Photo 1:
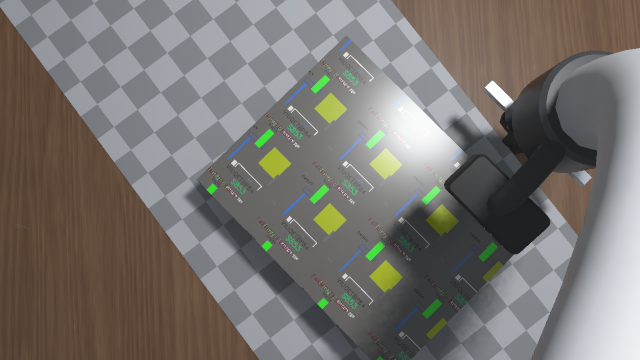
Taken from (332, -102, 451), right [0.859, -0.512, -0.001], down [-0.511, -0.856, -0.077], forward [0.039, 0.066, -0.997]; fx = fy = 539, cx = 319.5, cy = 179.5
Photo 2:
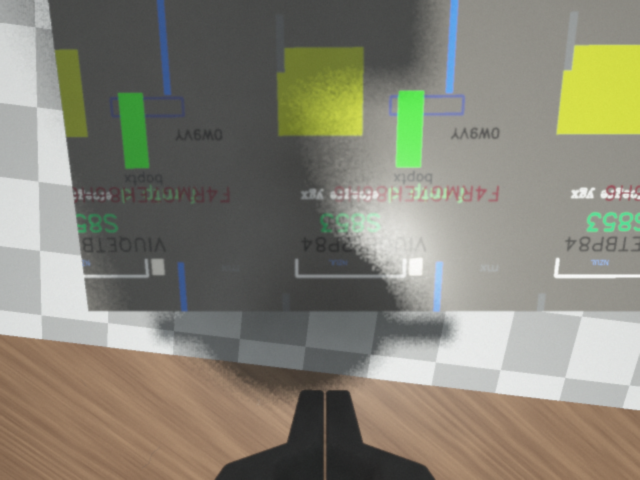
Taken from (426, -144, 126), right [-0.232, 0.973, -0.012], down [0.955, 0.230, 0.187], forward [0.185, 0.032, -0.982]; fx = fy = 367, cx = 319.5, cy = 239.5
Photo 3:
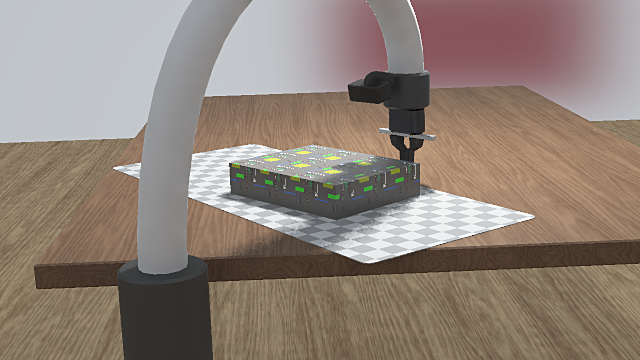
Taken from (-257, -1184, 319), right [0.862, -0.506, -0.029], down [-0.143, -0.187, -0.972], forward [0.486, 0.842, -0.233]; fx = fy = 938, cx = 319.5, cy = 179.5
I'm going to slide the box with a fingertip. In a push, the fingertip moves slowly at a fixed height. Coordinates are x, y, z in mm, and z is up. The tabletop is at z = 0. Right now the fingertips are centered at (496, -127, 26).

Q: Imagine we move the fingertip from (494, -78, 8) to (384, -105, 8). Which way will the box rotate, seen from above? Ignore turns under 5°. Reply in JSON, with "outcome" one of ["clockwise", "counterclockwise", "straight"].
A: {"outcome": "straight"}
